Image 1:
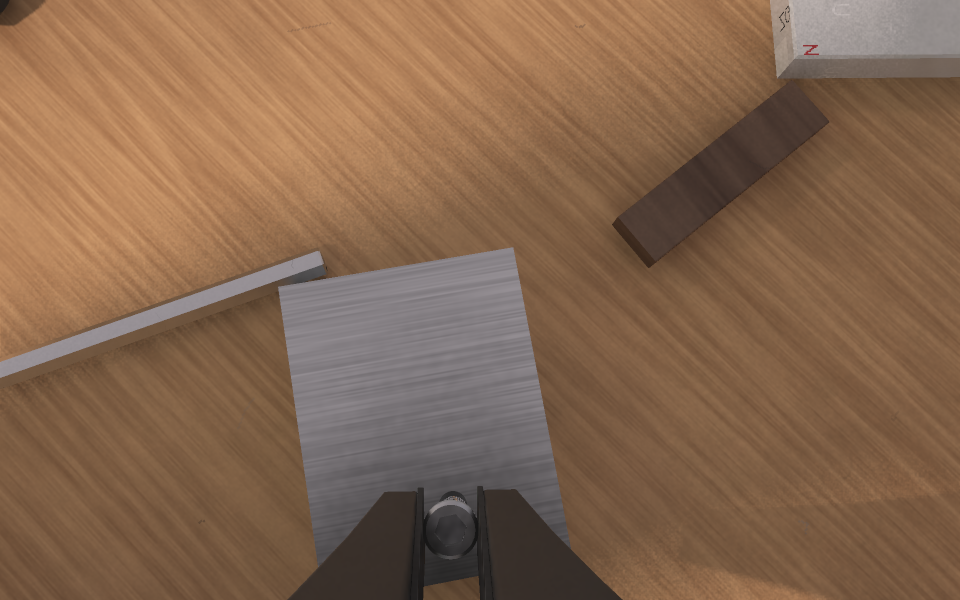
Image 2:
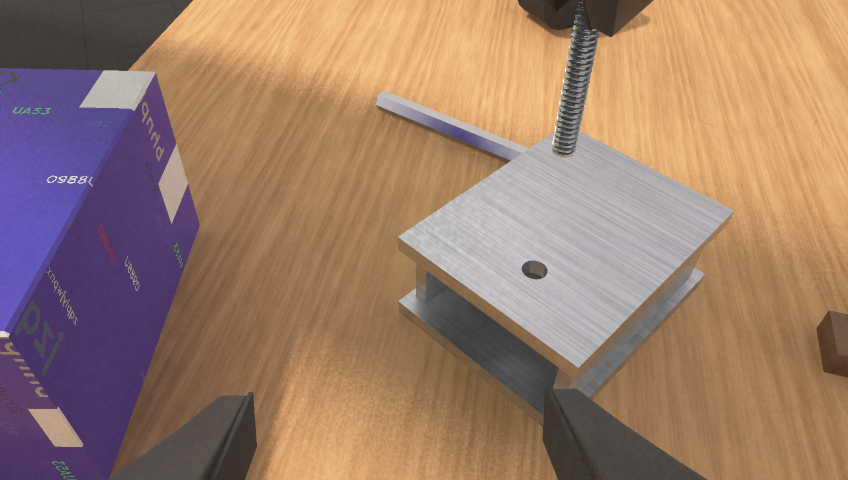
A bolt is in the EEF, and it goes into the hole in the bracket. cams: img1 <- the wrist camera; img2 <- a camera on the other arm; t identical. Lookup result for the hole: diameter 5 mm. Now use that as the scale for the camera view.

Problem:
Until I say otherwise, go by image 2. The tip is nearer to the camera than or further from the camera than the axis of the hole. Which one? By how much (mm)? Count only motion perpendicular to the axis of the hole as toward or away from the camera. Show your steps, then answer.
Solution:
Tip at [563, 151], hole at [534, 269]
Gap along the axis ≈ 28.0 mm
Pushed straight in, it lands at [539, 267]
Its miss has a component of 3.3 px further from the camera
Scale that way ≈ 3.69 px/mm
Offset = 3.3 / 3.69 = 0.9 mm
Answer: 0.9 mm further
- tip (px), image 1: [453, 509]
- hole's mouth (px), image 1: [452, 505]
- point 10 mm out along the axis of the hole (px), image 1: [453, 509]
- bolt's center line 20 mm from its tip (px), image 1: [452, 521]
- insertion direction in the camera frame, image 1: [-0.04, 0.17, 0.98]
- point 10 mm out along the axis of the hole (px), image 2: [542, 232]
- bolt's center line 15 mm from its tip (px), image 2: [578, 69]
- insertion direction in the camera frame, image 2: [-0.02, 0.71, 0.70]
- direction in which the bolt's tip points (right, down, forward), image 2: [-0.01, 0.72, 0.69]
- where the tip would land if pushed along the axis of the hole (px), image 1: [453, 498]
